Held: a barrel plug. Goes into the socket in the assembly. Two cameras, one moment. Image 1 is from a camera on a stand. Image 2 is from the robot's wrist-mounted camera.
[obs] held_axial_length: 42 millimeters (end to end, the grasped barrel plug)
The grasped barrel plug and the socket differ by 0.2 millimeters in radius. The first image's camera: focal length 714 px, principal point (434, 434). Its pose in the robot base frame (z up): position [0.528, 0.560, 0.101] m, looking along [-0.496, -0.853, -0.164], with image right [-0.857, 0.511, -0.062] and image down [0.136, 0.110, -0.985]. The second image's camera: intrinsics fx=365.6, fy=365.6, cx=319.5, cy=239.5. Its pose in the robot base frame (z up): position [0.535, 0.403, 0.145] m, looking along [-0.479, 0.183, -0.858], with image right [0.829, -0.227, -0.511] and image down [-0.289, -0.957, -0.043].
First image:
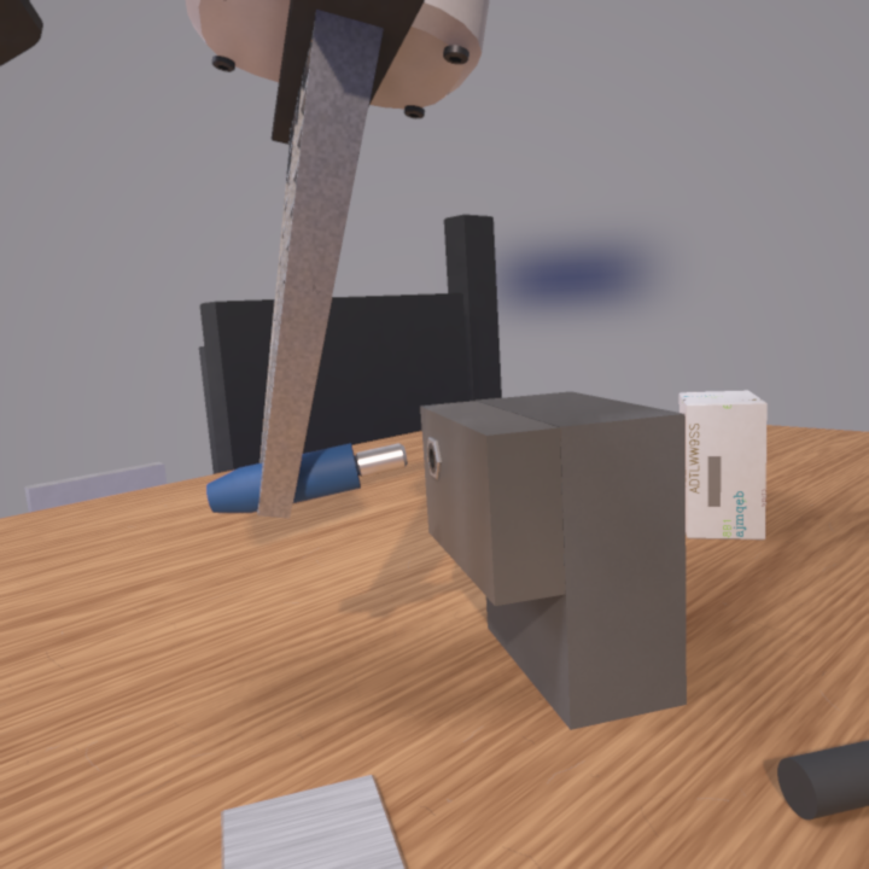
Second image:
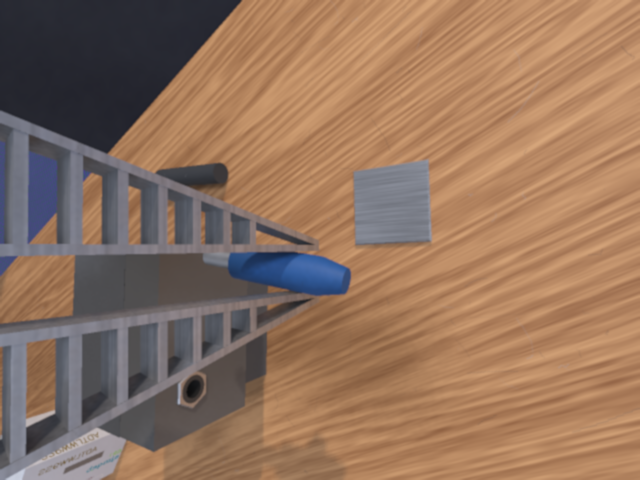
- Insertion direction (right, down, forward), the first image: [0.96, -0.10, 0.24]
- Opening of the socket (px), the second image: (193, 388)
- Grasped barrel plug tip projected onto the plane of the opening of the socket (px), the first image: (478, 446)
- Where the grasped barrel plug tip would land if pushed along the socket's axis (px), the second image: (169, 254)
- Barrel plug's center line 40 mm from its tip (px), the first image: (221, 495)
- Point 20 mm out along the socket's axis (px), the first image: (362, 466)
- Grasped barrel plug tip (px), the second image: (207, 254)
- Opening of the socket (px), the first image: (432, 458)
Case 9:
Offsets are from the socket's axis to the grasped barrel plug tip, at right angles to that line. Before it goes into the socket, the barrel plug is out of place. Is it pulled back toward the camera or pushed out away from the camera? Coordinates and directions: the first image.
Pulled back
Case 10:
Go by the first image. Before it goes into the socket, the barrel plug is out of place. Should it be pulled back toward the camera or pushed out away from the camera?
Pushed out
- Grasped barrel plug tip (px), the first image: (405, 454)
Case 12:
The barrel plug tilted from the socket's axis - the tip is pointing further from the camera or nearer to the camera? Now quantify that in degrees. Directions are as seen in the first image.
Nearer, 10 degrees
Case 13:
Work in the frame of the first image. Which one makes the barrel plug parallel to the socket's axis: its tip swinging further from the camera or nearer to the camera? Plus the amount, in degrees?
Further, 10 degrees
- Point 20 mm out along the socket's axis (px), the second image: (239, 401)
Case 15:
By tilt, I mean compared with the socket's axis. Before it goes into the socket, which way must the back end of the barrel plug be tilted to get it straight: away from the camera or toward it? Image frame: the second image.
The back end must be tilted 10° toward the camera.
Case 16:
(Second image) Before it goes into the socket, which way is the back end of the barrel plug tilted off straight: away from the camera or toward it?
The back end is tilted 10° away from the camera.
